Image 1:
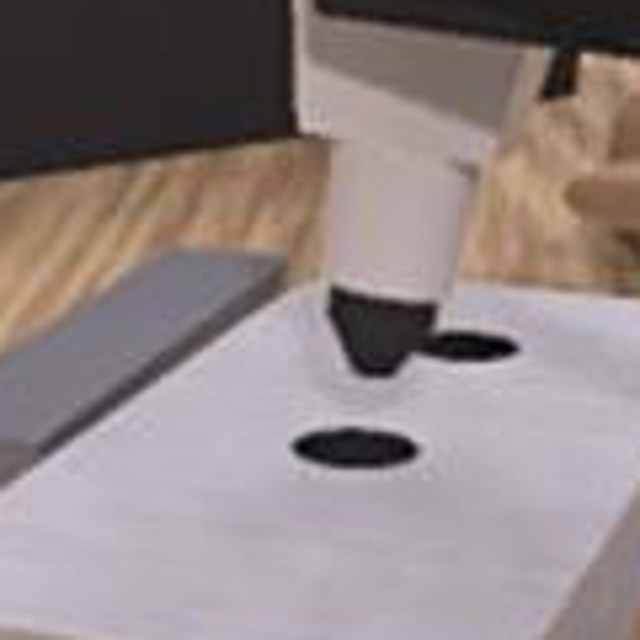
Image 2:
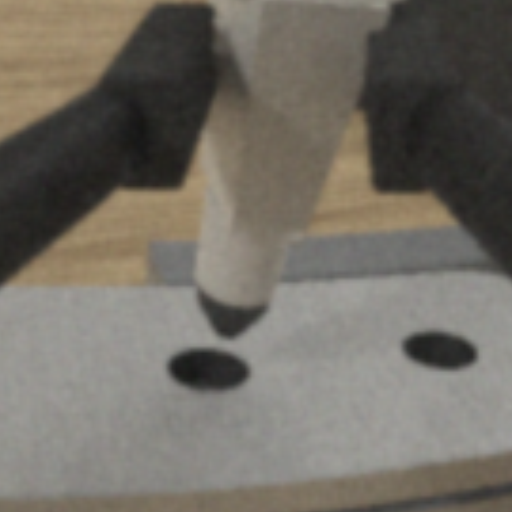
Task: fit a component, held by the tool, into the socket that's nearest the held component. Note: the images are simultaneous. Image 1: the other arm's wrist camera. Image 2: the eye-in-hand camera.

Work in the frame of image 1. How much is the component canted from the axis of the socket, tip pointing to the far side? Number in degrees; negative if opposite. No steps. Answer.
-1
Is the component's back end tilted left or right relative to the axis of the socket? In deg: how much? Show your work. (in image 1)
Tip at [372, 372]
30 mm back along its center line: [420, 66]
If it were straight, that would be at [383, 65]
The difference has a component of 37.1 px right
At about 10.78 px/mm, that's 37.1 / 10.78 = 3.4 mm
Its back end leans asin(3.4 / 30) = 7° that way, so its tip points left
=> 7 degrees right
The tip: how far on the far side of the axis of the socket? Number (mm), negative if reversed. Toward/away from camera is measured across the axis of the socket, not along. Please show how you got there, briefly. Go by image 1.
Image 1: tip at [372, 372], socket at [355, 448]
Image 2: tip at [227, 330], socket at [208, 369]
Let g be the gap along the axis, d the offset away from image 1's camera, and s the offset to the right in image 1
s ≈ 1.4 mm
In image 1 it looks 7.4 mm out along the axis: 0.95 g + 0.33 d = 7.4
In image 2 it looks 2.4 mm across the axis (right is positive): 0.84 d + 0.54 s = 2.4
Solving: g = 7.1 mm, d = 2.0 mm
=> 2.0
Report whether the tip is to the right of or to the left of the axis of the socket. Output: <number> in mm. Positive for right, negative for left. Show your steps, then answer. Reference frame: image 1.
Tip at [372, 372], socket at [355, 448]
Gap along the axis ≈ 7.2 mm
Pushed straight in, it lands at [370, 442]
Its miss has a component of 14.6 px right
Scale that way ≈ 10.17 px/mm
Offset = 14.6 / 10.17 = 1.4 mm
=> 1.4
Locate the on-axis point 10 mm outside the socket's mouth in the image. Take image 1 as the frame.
[358, 350]
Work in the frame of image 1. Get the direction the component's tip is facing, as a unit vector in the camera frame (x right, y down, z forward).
[-0.11, 0.93, 0.35]
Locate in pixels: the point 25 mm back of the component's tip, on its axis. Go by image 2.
[253, 184]
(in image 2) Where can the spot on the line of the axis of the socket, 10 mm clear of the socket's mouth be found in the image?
[212, 312]
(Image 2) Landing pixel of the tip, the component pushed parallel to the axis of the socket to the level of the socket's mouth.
[224, 371]
